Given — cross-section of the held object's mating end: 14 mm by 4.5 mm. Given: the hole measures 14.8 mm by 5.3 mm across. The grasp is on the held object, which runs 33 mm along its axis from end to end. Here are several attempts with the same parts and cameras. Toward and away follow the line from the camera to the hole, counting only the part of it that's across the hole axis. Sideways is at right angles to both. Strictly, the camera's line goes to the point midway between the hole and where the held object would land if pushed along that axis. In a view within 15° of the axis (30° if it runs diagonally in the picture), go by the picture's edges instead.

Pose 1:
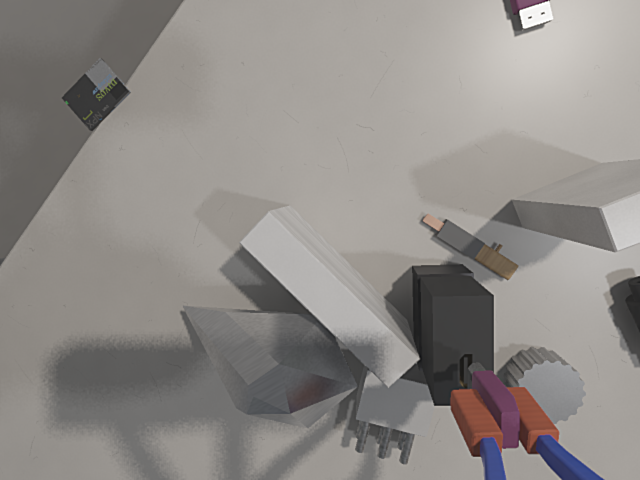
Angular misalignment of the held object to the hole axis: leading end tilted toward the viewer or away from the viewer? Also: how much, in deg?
4.3° toward

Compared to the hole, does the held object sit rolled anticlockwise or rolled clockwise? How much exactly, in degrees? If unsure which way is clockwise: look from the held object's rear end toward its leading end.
0.0°

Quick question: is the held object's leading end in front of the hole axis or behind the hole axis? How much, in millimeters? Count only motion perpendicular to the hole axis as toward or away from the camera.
2 mm in front

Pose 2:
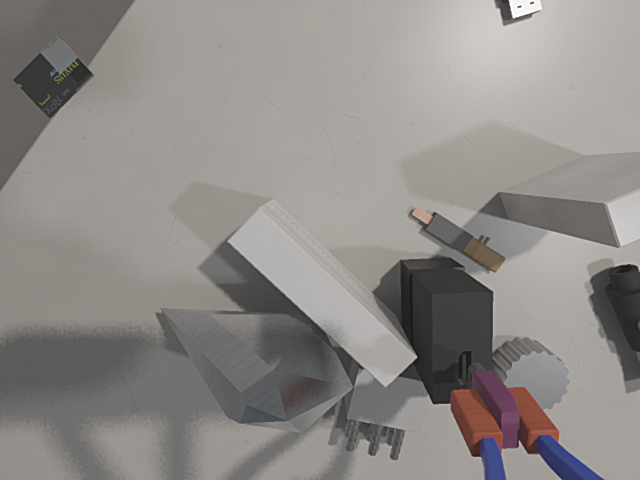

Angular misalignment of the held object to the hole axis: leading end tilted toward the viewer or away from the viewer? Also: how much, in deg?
0.0°

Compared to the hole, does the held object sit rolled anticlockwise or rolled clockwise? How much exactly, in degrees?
0.0°

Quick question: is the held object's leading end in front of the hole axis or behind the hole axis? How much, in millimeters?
0 mm

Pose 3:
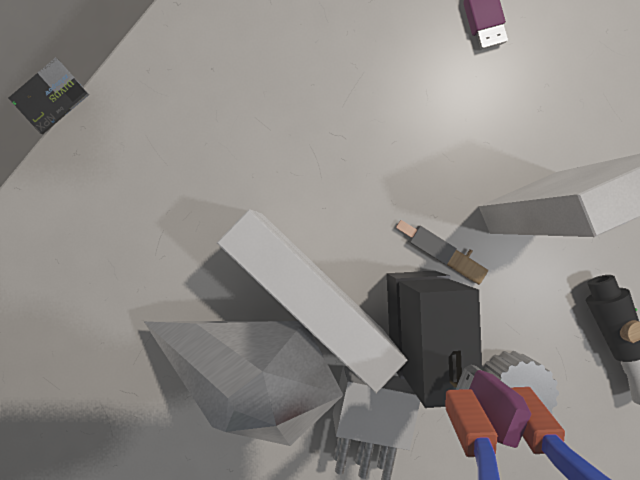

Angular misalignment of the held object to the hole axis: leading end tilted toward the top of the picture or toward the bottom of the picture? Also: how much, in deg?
5.7° up

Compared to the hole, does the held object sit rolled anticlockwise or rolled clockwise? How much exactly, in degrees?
23.6° clockwise

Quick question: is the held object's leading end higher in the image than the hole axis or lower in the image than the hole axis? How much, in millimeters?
2 mm lower

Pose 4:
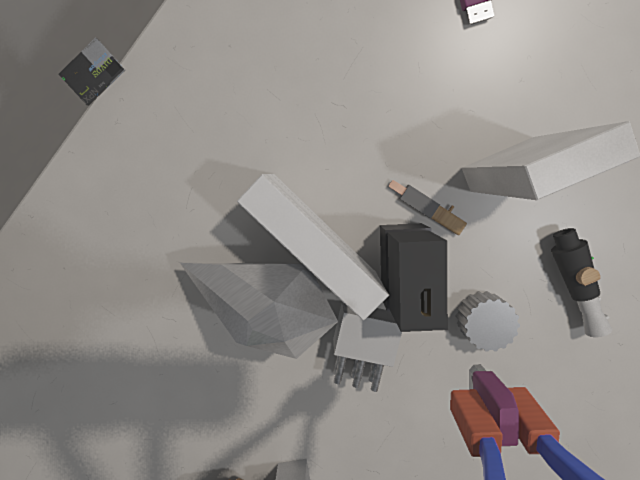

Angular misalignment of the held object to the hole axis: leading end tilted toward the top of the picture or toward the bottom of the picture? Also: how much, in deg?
3.1° down

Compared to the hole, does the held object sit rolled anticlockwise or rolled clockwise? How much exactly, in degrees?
0.0°

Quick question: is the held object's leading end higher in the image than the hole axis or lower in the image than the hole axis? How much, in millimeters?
14 mm lower

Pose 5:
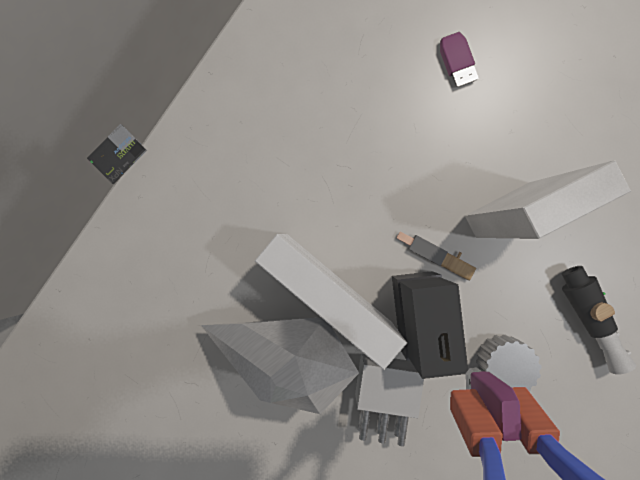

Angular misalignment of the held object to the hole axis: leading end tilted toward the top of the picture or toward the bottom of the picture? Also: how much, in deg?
1.4° down

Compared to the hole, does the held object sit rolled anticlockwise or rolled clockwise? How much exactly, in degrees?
4.1° clockwise

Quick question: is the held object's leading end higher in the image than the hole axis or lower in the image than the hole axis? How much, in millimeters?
0 mm

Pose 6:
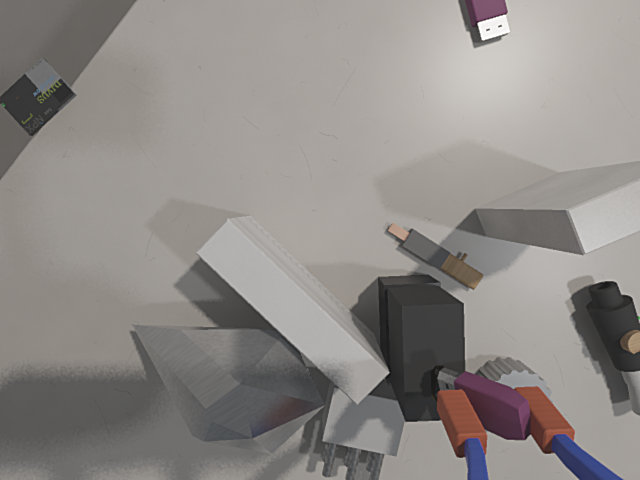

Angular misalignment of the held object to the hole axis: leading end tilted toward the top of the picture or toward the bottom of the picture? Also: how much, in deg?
1.1° down

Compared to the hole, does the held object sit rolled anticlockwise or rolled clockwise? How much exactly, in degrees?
14.7° anticlockwise

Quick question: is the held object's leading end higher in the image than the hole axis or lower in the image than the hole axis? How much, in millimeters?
2 mm higher

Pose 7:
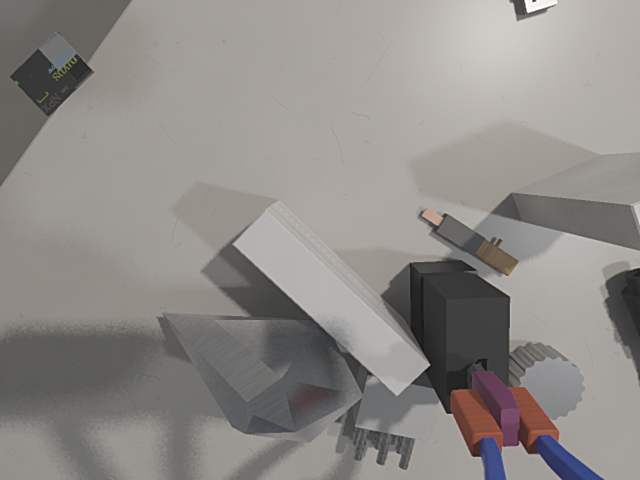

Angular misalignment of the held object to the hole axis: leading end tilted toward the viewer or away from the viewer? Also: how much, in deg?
2.3° away

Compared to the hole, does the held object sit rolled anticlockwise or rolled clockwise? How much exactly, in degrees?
0.0°
